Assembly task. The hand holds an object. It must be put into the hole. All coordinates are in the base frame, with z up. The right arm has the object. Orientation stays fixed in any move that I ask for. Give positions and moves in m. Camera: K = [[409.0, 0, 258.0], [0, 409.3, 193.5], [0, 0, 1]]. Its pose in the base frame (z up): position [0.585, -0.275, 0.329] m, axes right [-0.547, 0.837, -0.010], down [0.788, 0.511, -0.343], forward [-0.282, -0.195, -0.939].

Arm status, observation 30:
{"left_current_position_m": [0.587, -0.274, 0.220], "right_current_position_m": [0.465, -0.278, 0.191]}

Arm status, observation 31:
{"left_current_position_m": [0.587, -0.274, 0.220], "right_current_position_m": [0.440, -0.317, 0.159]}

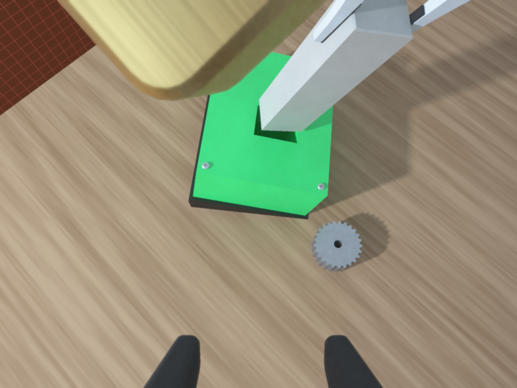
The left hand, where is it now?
[0.587, -0.274, 0.220]

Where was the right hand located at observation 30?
[0.465, -0.278, 0.191]

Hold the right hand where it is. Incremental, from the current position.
[0.000, 0.000, 0.000]

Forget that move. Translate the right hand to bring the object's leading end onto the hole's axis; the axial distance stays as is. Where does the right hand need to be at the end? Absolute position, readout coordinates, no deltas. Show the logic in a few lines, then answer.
Now at [0.440, -0.317, 0.159]
Move by [0.004, 0.001, 0.000]
x: 0.440 + 0.004 = 0.444
y: -0.317 + 0.001 = -0.316
z: 0.159 + 0.000 = 0.159
Answer: [0.444, -0.316, 0.159]
